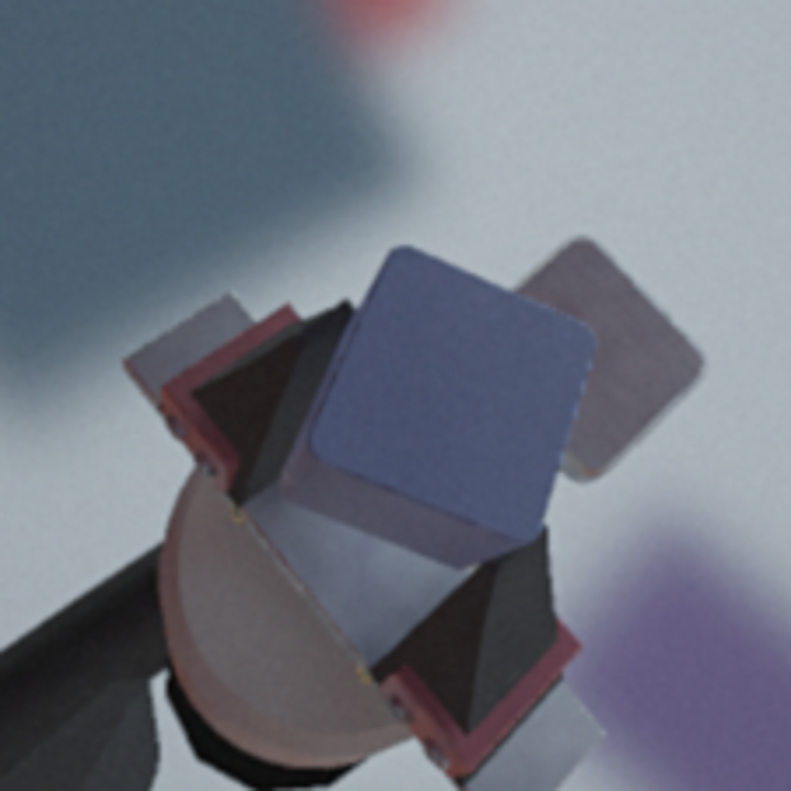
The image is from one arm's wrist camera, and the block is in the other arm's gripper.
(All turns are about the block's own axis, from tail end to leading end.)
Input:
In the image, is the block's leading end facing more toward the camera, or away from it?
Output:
Toward

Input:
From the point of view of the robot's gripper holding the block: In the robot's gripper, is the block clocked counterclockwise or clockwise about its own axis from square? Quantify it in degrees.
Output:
29 deg clockwise
